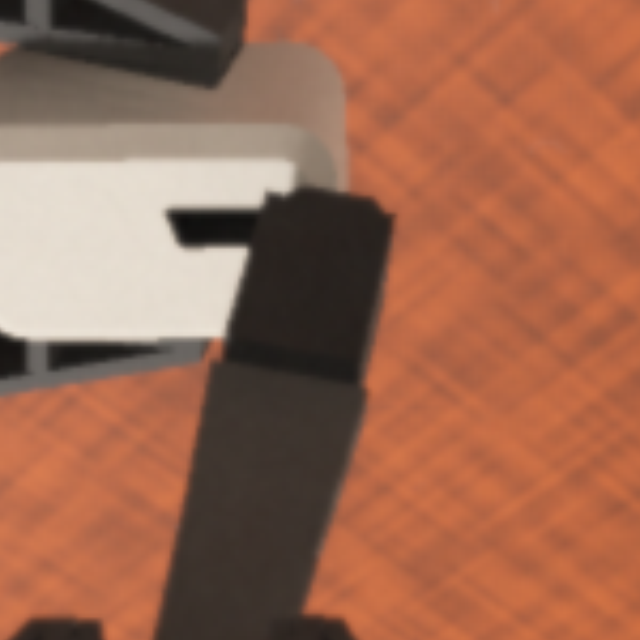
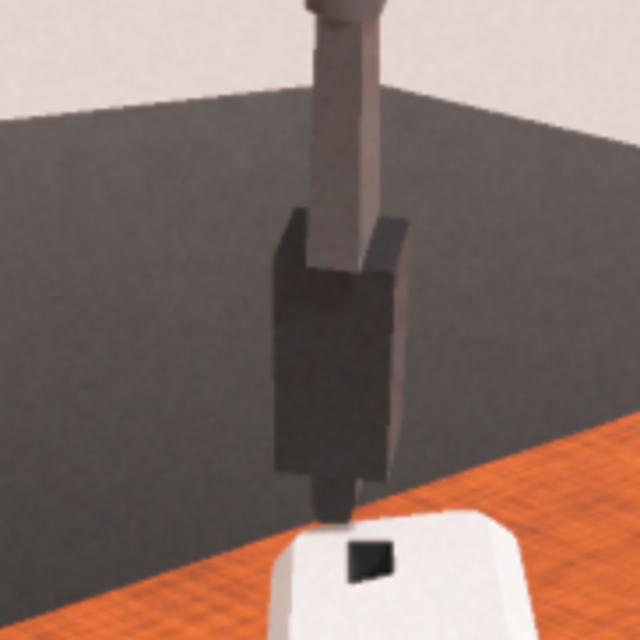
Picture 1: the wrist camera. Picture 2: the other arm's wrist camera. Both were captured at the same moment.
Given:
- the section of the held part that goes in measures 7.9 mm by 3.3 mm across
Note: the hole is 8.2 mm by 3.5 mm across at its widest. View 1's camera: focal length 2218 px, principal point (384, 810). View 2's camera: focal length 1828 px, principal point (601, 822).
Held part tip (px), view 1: (337, 204)
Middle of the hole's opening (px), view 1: (218, 227)
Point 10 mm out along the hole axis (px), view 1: (207, 295)
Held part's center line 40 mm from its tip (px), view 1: (237, 586)
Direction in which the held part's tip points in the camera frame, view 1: [0.15, -0.79, 0.60]
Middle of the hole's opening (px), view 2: (370, 559)
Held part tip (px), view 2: (338, 506)
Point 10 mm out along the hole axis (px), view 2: (351, 428)
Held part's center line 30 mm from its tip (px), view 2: (346, 109)
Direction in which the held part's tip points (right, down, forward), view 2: [-0.11, 0.78, 0.62]
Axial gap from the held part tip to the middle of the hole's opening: 0.6 mm
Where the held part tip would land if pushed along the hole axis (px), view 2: (339, 513)
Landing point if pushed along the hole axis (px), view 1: (337, 200)
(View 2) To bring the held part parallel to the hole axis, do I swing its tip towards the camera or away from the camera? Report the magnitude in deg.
Towards, 8 deg
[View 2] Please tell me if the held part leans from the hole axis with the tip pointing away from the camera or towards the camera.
Away
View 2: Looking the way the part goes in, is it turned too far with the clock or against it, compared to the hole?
With it
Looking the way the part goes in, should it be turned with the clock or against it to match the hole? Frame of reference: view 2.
Against it
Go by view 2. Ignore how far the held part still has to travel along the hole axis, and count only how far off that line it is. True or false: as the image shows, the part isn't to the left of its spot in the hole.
False
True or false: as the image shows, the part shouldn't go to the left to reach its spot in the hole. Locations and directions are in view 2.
True
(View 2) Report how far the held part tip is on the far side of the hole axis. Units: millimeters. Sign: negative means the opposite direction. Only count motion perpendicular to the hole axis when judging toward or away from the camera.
9.4
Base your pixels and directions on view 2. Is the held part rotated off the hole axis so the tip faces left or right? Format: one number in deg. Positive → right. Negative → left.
-9
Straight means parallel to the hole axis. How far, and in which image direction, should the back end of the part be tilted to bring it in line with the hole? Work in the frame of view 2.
9° to the left
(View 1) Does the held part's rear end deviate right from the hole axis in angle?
No
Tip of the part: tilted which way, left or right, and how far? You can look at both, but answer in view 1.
6° to the right
